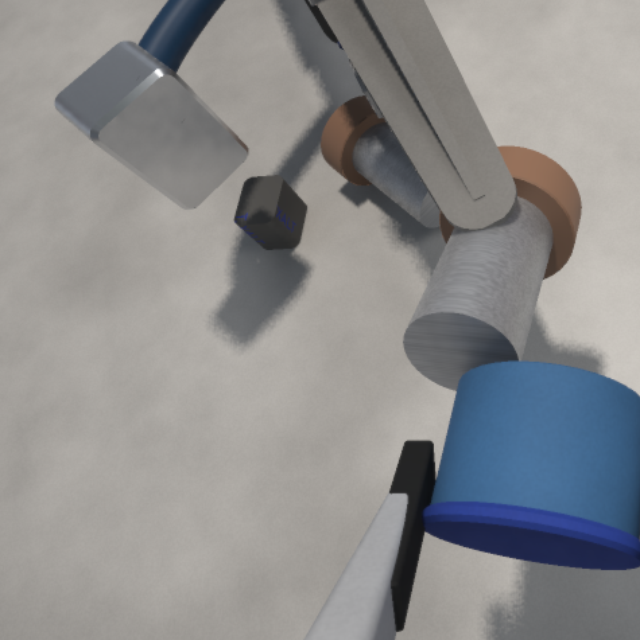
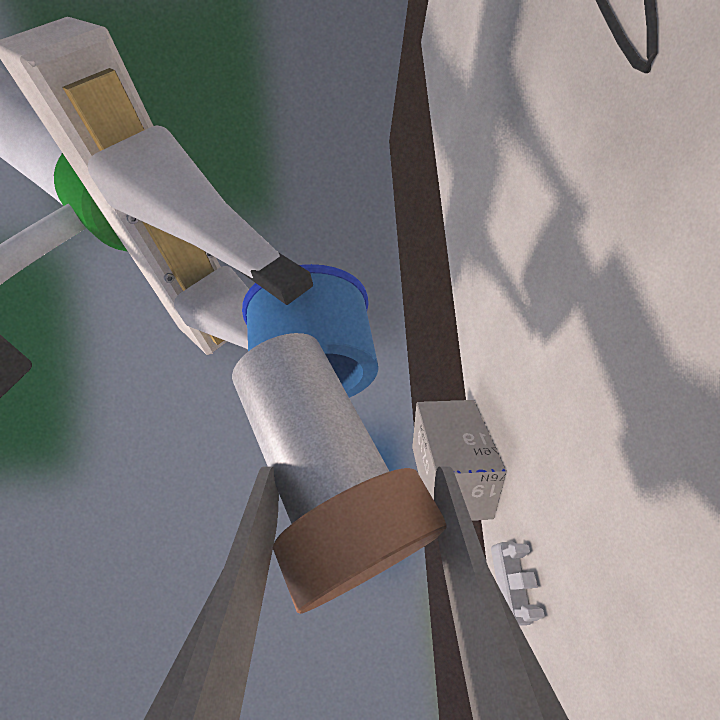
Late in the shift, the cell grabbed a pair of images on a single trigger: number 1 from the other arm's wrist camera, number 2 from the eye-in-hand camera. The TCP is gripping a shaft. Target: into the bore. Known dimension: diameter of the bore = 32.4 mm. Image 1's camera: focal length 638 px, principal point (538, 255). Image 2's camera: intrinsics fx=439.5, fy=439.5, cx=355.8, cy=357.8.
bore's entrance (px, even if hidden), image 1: (552, 399)
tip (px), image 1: (460, 355)
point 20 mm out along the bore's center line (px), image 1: (563, 321)
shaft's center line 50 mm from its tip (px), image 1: (509, 223)
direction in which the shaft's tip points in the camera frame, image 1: [-0.18, 0.63, -0.76]
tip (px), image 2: (277, 364)
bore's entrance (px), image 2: (315, 379)
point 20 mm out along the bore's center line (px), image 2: (322, 435)
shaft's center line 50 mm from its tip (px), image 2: (356, 527)
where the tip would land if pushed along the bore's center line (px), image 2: (276, 351)
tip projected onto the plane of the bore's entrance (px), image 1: (456, 374)
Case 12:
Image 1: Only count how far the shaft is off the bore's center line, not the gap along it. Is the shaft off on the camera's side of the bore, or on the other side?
the camera's side
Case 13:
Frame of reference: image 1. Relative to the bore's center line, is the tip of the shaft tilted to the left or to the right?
left
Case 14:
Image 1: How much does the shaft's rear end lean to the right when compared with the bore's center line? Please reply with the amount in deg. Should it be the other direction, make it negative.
4.2
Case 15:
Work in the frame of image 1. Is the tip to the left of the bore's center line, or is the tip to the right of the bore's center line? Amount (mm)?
left, 22.1 mm
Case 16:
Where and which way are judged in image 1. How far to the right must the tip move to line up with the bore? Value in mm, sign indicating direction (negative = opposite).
22.1
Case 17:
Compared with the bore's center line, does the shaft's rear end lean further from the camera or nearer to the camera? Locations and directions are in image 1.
further
